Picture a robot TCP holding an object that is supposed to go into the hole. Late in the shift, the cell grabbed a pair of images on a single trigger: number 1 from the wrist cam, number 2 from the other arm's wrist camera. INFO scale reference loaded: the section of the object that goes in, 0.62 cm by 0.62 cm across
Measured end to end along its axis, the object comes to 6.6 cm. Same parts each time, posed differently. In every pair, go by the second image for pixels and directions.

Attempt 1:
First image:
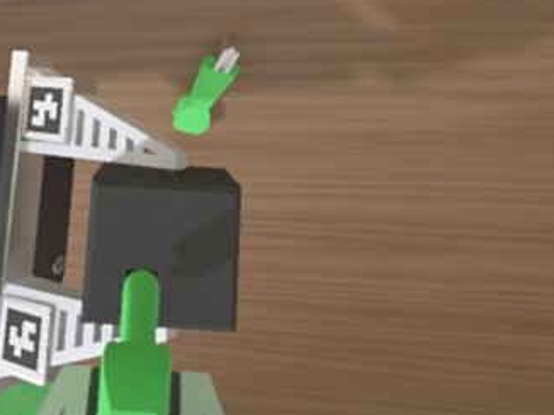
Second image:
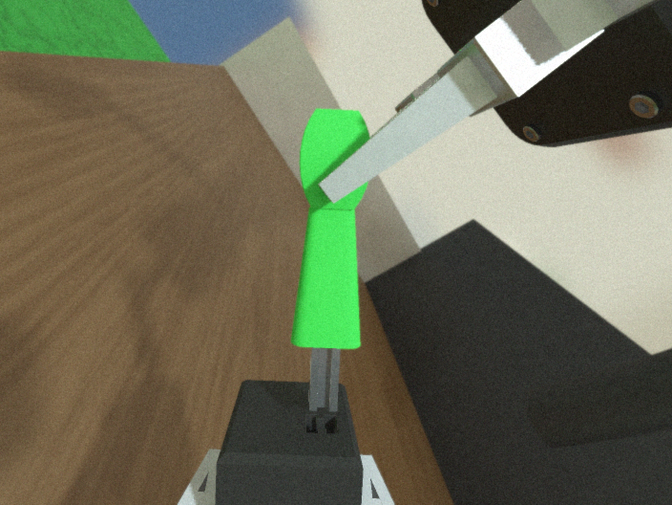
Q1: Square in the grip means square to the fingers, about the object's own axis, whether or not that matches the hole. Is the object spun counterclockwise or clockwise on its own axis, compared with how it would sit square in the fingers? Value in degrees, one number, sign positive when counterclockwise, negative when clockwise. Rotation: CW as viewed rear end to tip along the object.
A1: 0
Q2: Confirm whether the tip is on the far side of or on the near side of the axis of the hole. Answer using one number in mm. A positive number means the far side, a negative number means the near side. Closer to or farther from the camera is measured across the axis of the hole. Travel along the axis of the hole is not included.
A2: 0.0
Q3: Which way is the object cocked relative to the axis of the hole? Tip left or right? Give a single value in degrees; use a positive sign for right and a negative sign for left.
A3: 0
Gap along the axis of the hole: 4.6 mm

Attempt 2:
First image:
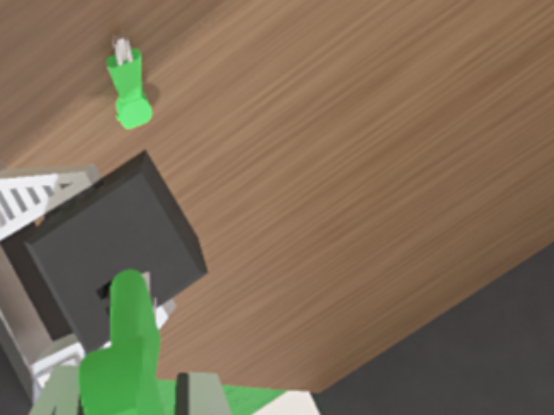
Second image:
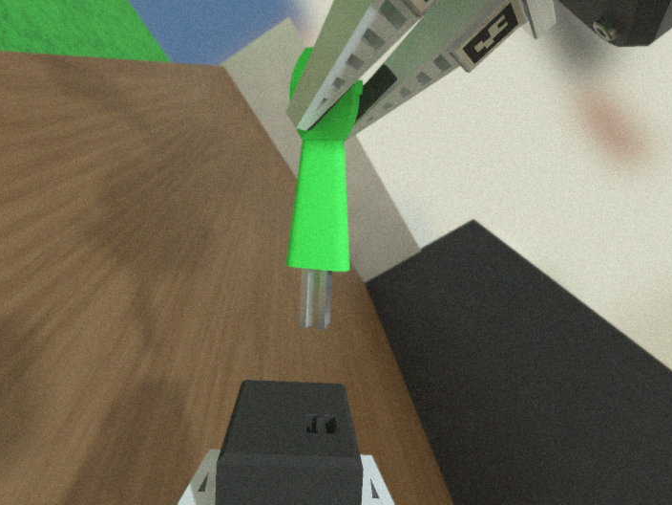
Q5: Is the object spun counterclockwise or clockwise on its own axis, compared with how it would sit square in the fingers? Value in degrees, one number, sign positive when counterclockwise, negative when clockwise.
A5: 20
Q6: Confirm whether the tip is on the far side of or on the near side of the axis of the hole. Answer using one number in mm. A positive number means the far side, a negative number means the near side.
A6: 7.8
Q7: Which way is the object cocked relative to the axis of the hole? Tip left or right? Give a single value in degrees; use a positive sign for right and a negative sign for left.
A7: 0
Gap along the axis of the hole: 20.3 mm

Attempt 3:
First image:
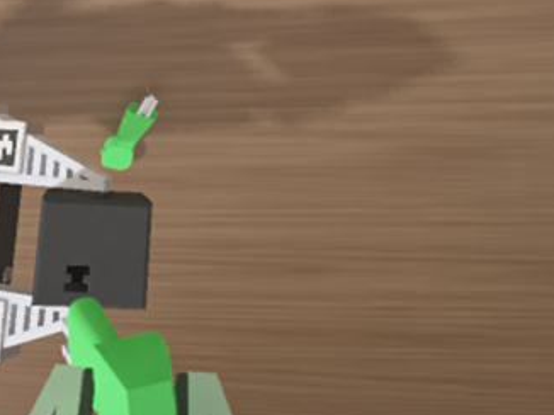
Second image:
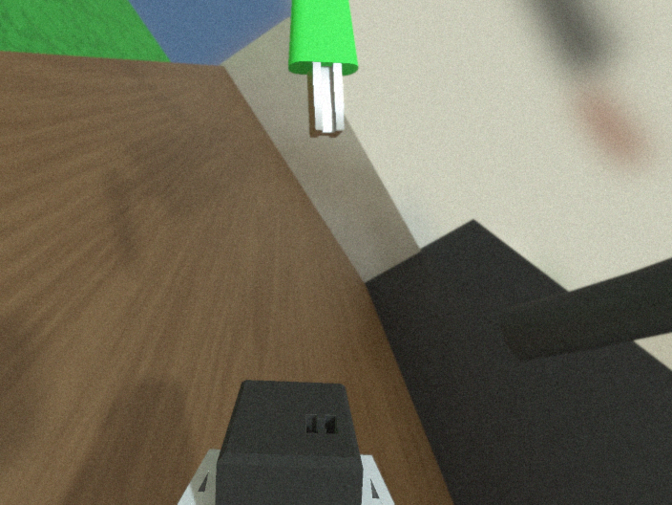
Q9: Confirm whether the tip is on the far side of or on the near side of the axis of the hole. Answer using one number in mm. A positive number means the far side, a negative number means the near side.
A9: -0.3
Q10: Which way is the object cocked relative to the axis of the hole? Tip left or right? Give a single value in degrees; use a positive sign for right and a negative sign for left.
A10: 5
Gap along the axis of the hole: 65.8 mm

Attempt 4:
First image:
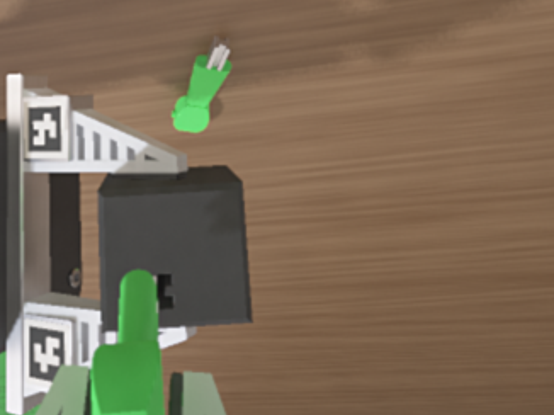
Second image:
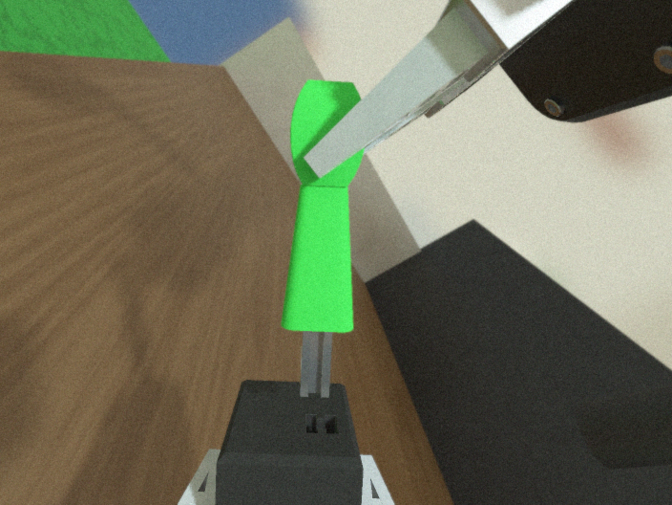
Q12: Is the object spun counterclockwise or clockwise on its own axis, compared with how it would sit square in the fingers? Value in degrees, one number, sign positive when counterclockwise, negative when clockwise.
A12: 8
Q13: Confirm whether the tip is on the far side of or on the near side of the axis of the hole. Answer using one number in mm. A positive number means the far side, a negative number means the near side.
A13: -3.1
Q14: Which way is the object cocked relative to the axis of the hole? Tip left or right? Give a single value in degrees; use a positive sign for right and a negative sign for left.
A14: 0
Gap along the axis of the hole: 9.5 mm
